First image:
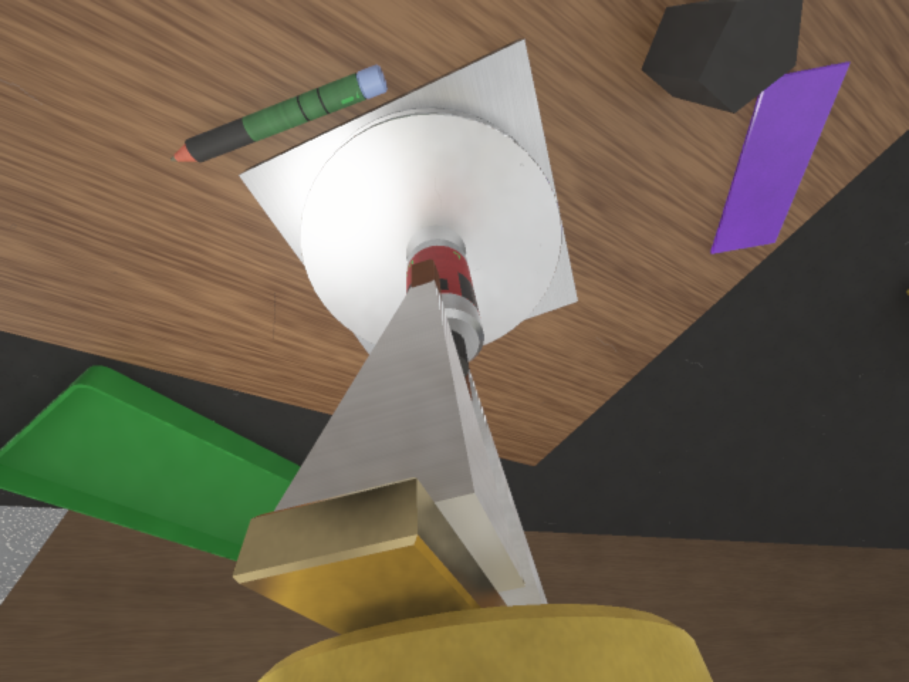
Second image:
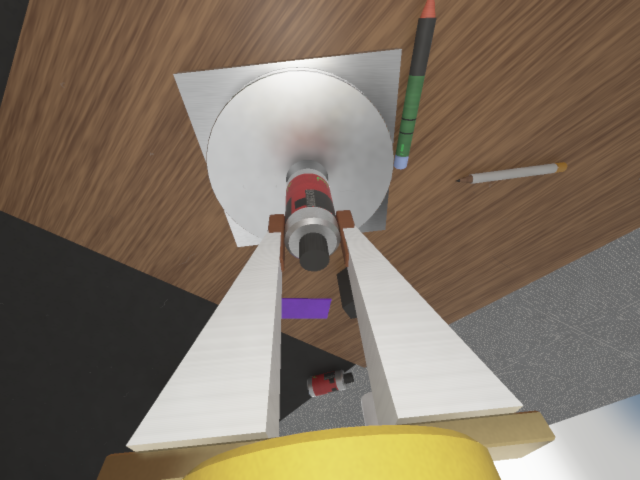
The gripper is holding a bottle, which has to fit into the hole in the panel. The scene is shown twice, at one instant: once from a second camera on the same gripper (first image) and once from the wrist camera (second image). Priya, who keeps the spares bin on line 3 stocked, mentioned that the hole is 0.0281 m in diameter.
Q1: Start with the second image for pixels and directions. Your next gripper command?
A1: It's lined up and straight, so slide it straight in.
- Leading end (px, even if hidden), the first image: (437, 265)
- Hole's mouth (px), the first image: (436, 254)
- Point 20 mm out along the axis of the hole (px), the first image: (438, 276)
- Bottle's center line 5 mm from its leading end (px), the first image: (437, 270)
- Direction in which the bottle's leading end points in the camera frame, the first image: [-0.08, -0.63, 0.77]
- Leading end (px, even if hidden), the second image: (307, 187)
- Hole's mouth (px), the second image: (307, 180)
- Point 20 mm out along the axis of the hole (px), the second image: (308, 195)
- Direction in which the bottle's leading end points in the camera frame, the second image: [-0.08, -0.63, 0.77]
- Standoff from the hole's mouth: 9.9 mm
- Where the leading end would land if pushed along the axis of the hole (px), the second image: (306, 180)
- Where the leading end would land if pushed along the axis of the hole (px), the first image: (436, 255)
